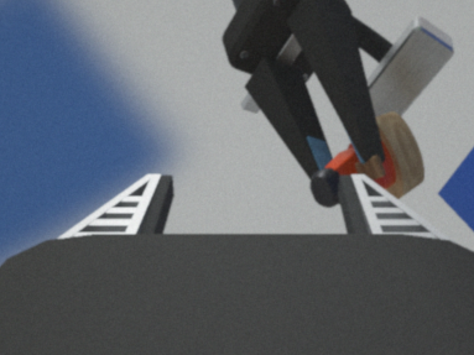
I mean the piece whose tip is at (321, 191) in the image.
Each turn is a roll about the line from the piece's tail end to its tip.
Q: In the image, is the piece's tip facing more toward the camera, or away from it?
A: Toward

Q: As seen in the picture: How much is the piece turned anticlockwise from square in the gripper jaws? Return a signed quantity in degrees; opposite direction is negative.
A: -24
